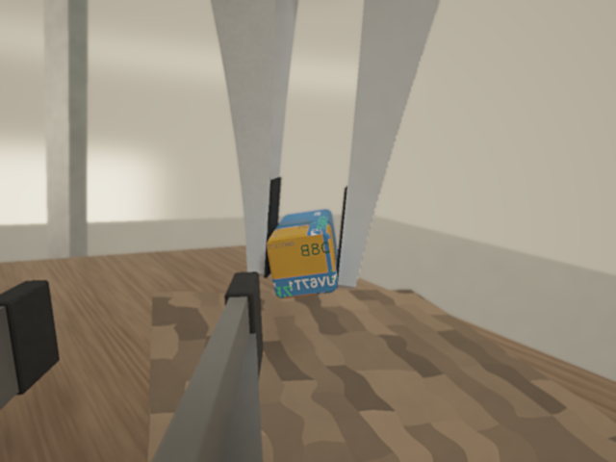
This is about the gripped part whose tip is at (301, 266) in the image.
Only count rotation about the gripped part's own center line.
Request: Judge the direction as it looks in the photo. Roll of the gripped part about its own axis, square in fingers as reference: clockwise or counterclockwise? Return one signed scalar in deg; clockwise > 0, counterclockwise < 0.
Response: -14
